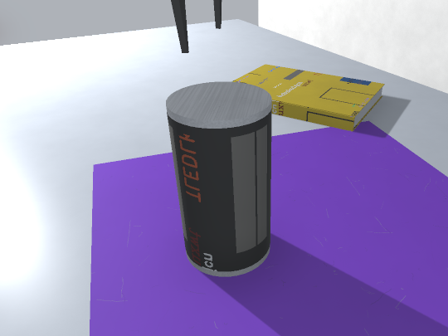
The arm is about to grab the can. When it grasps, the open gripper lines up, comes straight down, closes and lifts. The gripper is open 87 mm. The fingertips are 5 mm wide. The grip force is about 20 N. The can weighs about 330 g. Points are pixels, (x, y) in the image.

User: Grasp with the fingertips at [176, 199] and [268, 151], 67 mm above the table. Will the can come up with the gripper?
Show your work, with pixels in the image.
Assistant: Way in: clear.
The fingers overlap it by 55 mm from their tips.
Width at the pads: 65 mm
Once gripped, the pads press on it head-on.
Weight: about 330 g
Center of mass: [224, 180], 2 mm horizontally from the middle of where it's gripped
The pads can hold that.
Answer: Yes
